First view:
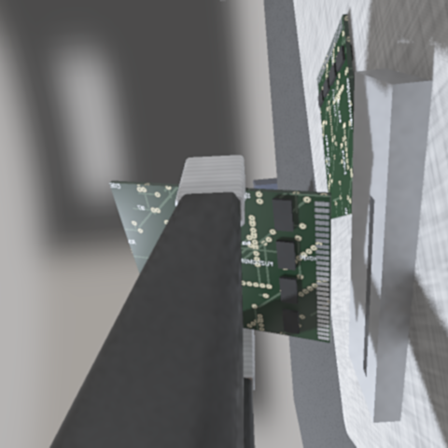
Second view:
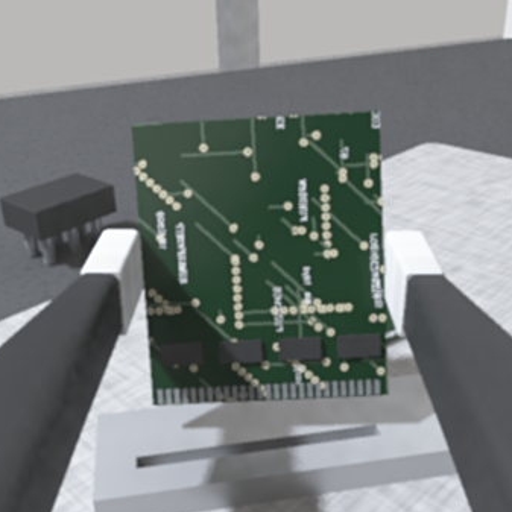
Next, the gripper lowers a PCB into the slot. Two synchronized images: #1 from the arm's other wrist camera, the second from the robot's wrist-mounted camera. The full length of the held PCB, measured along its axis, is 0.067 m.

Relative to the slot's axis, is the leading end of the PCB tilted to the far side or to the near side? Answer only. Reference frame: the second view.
Near side
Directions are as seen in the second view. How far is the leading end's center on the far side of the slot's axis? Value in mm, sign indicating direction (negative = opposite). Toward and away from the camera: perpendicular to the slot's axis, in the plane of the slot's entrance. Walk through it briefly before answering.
The second view: leading end at [270, 399], slot at [260, 445]
The first view: leading end at [330, 277], slot at [368, 294]
Let g be the gap along the axis, d the offset away from the second view's camera, and s the offset to the right in the second view
s ≈ 2.7 mm
In the second view it looks 10.7 mm out along the axis: 0.75 g + 0.66 d - 0.01 s = 10.7
In the first view it looks -5.7 mm across the axis (down is positive): -0.7 d - 0.72 s = -5.7
Solving: g = 9.6 mm, d = 5.4 mm
Answer: 5.4
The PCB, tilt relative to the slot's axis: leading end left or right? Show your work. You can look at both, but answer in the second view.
Leading end at [270, 399]
50 mm back along its center line: [258, 191]
If it were straight, that would be at [265, 207]
The difference has a component of 6.4 px left
At about 4.53 px/mm, that's 6.4 / 4.53 = 1.4 mm
Its rear end leans asin(1.4 / 50) = 2° that way, so its leading end points right
Answer: Right
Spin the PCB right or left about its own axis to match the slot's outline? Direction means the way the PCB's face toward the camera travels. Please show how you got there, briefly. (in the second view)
Across its leading end, its midline runs from [156, 404] to [384, 394]
Matched to the slot, that would run from [155, 411] to [379, 388]
So it's rolled about 10° left
Answer: Right
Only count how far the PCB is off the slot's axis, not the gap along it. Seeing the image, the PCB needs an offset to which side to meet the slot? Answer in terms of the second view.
The left
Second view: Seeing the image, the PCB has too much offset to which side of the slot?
The right
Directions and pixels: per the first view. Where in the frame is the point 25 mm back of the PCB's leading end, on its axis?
[249, 267]
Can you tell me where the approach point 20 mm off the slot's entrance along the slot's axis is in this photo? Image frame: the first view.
[297, 299]
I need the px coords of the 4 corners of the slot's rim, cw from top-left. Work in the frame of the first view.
[370, 194], [374, 200], [366, 378], [362, 368]
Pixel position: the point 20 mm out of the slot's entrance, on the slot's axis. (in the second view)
[258, 377]
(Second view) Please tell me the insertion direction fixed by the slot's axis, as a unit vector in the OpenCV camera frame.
[0.02, 0.89, 0.45]
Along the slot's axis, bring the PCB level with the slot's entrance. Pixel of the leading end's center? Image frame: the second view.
[270, 430]
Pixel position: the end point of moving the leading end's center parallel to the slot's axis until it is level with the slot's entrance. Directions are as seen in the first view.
[363, 274]
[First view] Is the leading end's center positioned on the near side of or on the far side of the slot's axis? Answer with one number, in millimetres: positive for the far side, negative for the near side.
2.1
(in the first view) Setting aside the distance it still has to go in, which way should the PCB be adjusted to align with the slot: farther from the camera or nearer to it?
Nearer
